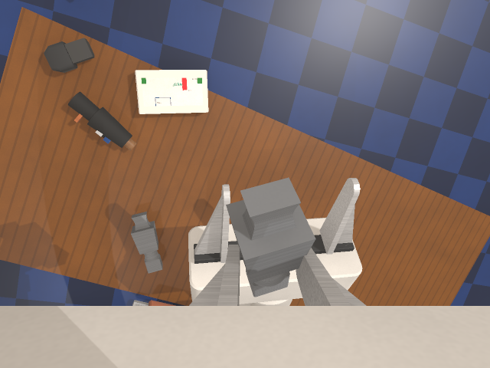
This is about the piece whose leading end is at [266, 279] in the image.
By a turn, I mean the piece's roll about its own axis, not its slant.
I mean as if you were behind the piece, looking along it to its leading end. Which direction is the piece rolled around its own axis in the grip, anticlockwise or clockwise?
Anticlockwise
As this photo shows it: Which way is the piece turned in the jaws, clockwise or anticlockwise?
Anticlockwise
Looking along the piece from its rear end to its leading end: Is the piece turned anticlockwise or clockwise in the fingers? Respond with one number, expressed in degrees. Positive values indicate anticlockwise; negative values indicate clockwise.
17
